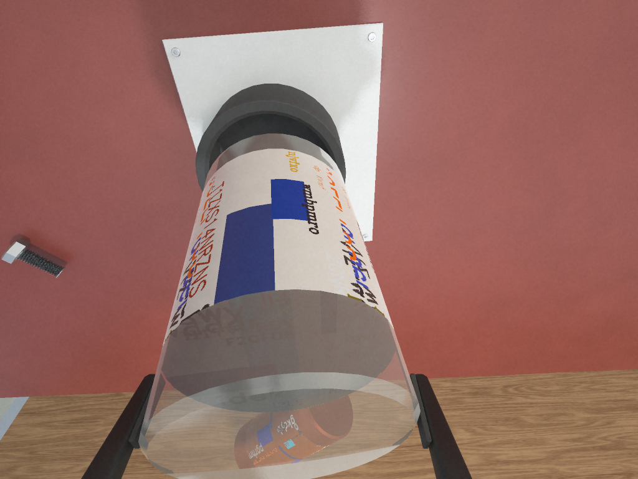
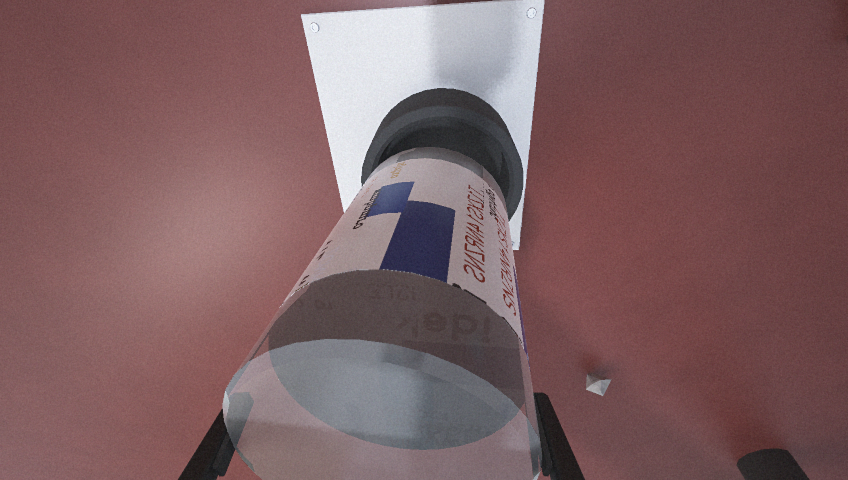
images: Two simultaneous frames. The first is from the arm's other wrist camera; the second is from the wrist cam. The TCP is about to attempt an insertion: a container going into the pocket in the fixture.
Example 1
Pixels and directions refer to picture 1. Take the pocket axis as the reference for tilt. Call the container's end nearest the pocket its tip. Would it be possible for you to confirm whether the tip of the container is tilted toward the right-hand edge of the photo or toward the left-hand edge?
It is tilted toward the left-hand edge.
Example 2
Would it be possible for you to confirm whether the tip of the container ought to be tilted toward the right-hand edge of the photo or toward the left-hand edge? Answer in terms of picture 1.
It ought to be tilted toward the right-hand edge.
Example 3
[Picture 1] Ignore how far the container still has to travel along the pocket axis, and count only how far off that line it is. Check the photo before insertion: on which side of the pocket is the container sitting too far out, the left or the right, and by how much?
The right, 3.5 mm
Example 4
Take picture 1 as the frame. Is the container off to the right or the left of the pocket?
It's off to the right.
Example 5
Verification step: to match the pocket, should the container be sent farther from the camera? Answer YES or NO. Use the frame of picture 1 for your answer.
YES
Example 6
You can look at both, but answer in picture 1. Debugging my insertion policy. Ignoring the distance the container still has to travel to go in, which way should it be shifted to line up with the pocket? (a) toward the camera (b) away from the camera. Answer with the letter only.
b
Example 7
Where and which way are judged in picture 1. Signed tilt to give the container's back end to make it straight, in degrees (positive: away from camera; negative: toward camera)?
-2.3°
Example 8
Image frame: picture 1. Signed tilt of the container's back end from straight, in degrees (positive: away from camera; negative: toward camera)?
+2.3°
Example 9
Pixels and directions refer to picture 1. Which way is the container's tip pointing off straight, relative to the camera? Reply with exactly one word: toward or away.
toward
